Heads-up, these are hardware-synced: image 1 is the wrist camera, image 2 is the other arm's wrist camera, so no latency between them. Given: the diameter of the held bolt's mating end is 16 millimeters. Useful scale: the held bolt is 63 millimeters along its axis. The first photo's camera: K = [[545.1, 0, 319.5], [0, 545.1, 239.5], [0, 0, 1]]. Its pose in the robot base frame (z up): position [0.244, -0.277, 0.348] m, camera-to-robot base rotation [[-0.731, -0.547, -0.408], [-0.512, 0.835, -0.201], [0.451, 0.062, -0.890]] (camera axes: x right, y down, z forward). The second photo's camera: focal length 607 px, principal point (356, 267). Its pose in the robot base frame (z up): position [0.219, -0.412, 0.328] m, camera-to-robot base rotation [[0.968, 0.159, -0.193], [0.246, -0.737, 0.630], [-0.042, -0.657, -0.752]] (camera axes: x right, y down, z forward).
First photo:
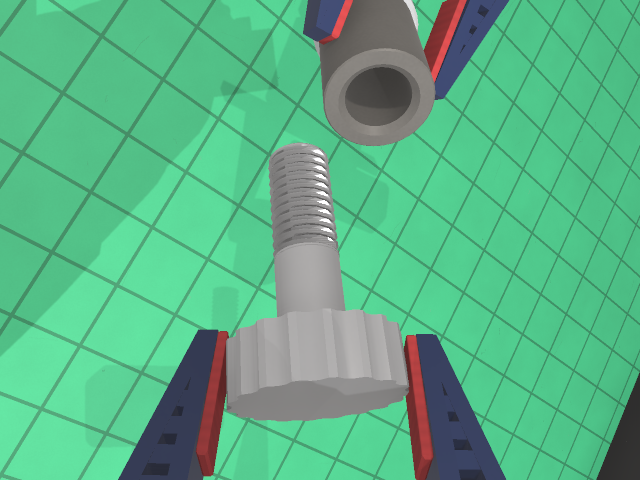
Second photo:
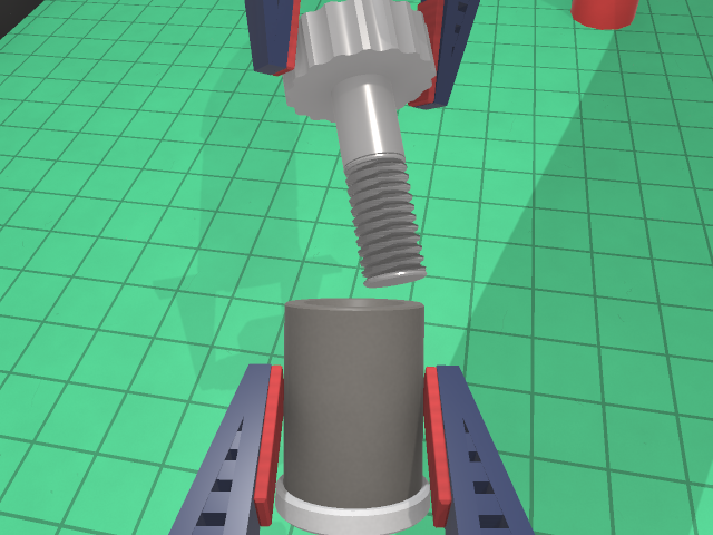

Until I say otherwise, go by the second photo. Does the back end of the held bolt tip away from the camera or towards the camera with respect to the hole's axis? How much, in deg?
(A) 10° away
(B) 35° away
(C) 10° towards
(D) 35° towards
A
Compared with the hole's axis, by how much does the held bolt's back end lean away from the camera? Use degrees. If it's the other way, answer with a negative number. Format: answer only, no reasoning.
+10
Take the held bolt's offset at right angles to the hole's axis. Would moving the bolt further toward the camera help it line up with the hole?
Yes
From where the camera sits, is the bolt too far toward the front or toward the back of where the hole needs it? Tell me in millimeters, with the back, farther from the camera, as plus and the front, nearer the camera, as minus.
+24.0 mm
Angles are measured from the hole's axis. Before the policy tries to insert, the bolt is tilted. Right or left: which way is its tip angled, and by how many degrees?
Right, 10 degrees
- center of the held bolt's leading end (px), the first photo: (298, 160)
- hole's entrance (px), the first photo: (379, 101)
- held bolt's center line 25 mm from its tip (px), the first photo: (305, 243)
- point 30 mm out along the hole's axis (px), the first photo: (394, 180)
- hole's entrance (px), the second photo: (354, 302)
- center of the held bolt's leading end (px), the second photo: (395, 281)
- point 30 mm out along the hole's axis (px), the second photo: (355, 152)
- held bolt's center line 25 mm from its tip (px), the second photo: (377, 182)
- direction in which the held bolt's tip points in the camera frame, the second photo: [0.17, 0.97, -0.17]
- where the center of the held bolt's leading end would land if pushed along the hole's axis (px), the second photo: (395, 295)
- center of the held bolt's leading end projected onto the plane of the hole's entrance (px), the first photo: (297, 152)
